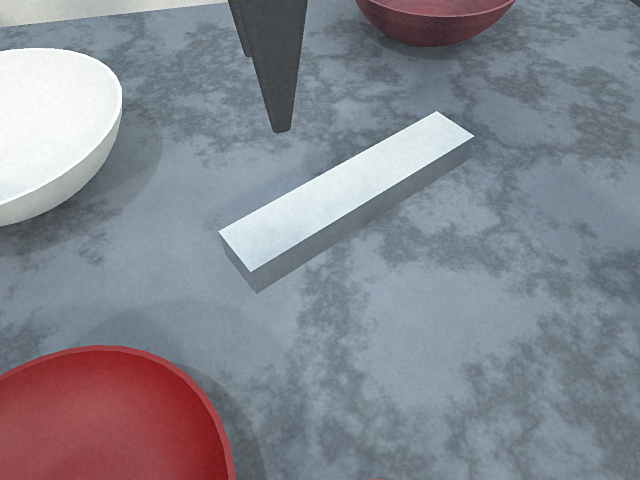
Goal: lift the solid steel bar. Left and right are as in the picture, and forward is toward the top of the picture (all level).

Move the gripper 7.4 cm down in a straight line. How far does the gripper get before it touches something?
All the way
